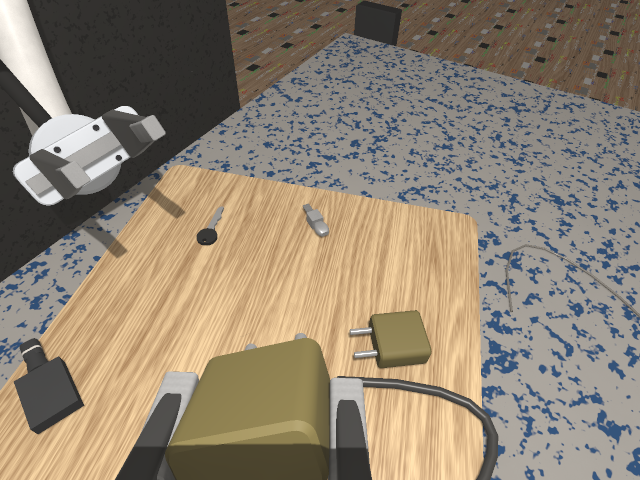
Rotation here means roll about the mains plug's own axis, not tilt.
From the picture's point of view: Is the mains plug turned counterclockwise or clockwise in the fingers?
Counterclockwise
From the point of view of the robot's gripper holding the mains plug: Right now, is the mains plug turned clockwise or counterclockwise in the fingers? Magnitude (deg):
17° counterclockwise
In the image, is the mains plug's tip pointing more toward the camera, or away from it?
Away
